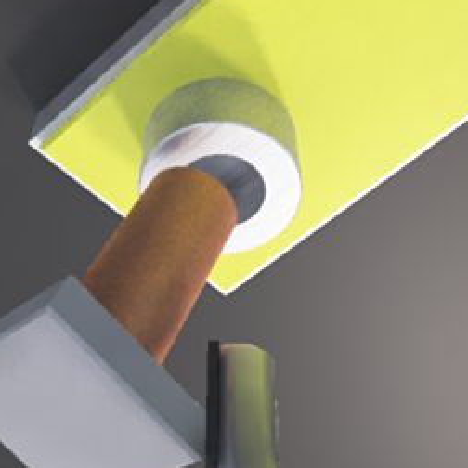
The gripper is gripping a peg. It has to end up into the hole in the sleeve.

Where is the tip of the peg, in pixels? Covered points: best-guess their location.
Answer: (193,203)

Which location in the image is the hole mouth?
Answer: (220,191)

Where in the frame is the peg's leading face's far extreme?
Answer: (193,235)

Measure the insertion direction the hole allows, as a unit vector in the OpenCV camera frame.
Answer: [0.00, -0.52, 0.86]

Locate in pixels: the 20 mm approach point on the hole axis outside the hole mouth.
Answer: (219,270)

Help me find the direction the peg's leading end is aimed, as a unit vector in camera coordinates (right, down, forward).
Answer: [0.34, -0.49, 0.80]

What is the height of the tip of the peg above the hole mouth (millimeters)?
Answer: 9 mm

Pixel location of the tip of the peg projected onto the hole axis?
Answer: (220,224)

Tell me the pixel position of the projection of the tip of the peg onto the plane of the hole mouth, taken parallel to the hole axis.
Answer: (195,171)

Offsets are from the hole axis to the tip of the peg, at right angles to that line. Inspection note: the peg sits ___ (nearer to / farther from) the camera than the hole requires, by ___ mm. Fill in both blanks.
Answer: Nearer to, 4 mm

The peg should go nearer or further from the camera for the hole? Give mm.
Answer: Further, 4 mm.

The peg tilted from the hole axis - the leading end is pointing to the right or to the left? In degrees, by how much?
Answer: Right, 20°

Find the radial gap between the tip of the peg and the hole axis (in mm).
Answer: 6 mm
